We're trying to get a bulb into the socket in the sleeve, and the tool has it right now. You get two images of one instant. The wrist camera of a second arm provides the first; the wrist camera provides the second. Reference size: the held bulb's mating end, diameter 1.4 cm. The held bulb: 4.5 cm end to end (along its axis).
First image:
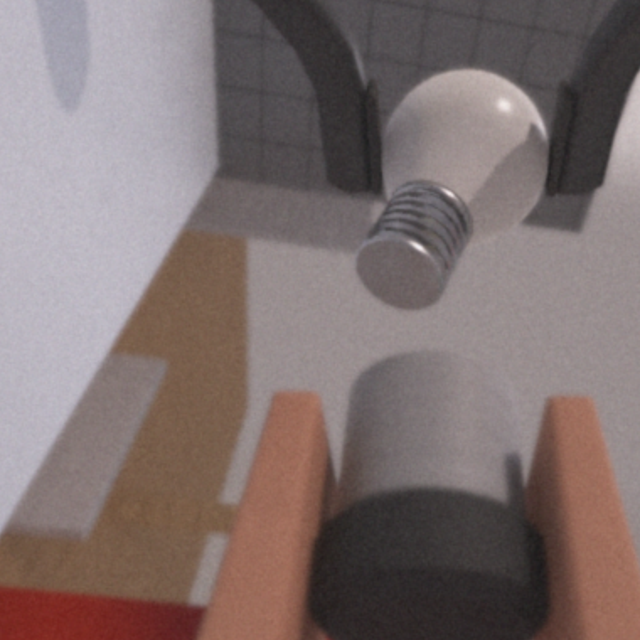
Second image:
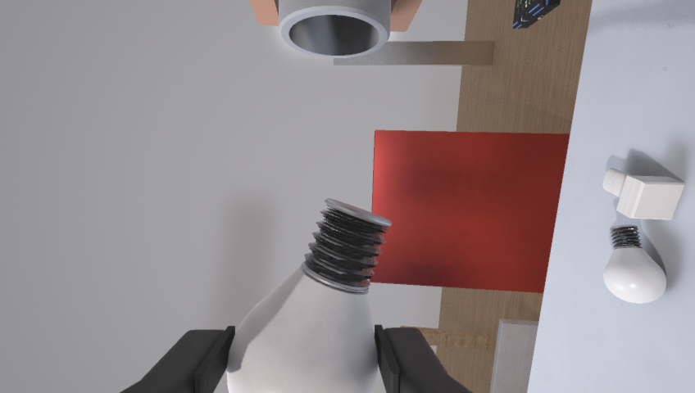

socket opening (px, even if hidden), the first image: (432, 401)
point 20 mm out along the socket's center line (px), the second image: (332, 163)

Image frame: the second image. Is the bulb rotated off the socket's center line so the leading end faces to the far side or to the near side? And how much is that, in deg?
0°
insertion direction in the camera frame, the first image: [-0.03, 0.78, -0.63]
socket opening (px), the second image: (334, 38)
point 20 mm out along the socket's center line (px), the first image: (434, 272)
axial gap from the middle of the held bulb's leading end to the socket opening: 28 mm
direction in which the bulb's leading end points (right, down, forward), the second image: [0.34, -0.94, -0.03]
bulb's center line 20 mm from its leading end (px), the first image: (443, 197)
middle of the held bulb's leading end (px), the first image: (397, 277)

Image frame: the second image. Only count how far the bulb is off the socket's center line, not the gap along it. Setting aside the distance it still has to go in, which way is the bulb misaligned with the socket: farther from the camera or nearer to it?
Farther

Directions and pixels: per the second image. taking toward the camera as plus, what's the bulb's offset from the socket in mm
-9 mm
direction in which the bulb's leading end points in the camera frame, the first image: [-0.35, 0.72, -0.60]
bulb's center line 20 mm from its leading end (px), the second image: (323, 307)

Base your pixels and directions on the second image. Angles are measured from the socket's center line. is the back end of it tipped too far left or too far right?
left

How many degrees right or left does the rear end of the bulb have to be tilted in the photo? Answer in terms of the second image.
19° right.
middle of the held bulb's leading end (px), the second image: (359, 209)
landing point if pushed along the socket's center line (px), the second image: (362, 59)
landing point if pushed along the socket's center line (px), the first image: (385, 444)

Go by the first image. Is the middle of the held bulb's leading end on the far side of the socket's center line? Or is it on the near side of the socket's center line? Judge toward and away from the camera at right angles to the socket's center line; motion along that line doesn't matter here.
far side

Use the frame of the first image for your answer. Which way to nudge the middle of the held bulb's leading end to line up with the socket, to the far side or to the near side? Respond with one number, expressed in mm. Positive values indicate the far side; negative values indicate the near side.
-9

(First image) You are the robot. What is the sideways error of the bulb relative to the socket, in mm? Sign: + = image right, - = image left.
-5 mm

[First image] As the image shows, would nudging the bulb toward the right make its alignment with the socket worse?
No
